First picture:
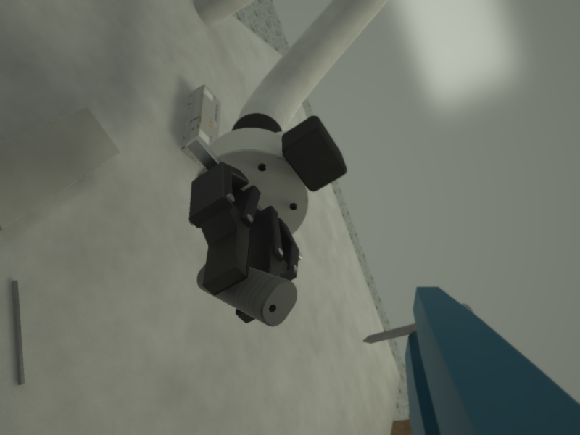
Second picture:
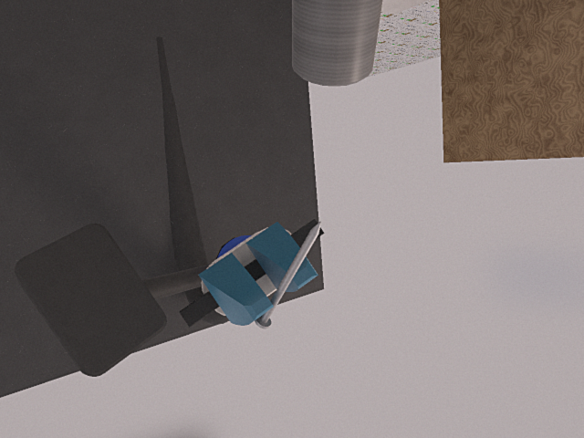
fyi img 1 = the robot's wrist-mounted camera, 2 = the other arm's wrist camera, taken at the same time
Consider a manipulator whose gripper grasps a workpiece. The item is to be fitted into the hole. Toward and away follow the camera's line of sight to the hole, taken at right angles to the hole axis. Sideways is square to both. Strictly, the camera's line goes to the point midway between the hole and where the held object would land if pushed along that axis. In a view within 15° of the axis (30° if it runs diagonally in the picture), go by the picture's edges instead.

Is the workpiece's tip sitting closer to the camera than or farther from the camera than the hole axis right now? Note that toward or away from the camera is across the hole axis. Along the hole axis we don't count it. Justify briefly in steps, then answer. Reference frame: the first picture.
The first picture: tip at [362, 341], hole at [272, 308]
The second picture: tip at [320, 221], hole at [320, 54]
Let g be the gap along the axis, d the offset away from the first picture's camera, and s the offset downward in the first picture
s ≈ -2.6 mm
In the first picture it looks 30.0 mm out along the axis: 0.63 g + 0.78 d + 0.01 s = 30.0
In the second picture it looks 41.8 mm out along the axis: 0.92 g + 0.08 d - 0.39 s = 41.8
Solving: g = 44.1 mm, d = 2.9 mm
So: farther

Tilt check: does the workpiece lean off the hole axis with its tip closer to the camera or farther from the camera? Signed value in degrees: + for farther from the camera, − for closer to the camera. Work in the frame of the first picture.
22

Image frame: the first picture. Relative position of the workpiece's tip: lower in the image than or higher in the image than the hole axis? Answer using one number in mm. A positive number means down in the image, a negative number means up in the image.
-2.6

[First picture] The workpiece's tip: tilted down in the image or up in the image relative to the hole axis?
down

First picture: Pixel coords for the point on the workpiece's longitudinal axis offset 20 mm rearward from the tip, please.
[406, 330]

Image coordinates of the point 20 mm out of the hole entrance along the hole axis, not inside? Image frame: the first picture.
[304, 323]

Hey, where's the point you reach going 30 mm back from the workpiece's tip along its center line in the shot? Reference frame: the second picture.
[275, 300]

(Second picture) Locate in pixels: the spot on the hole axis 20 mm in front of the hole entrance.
[316, 139]

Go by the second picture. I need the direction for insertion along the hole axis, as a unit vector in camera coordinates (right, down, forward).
[0.00, -0.70, -0.71]

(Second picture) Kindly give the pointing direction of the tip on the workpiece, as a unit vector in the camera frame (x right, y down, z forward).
[0.43, -0.79, -0.43]

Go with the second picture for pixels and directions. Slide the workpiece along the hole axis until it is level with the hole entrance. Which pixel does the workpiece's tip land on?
[332, 61]

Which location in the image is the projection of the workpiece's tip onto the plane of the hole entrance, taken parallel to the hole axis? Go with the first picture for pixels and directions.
[280, 304]

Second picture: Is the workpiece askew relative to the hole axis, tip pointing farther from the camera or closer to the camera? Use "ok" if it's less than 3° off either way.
farther

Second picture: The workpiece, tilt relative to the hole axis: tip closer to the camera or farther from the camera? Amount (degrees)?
farther, 19°

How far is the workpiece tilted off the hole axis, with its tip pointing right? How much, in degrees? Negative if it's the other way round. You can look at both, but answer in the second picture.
24
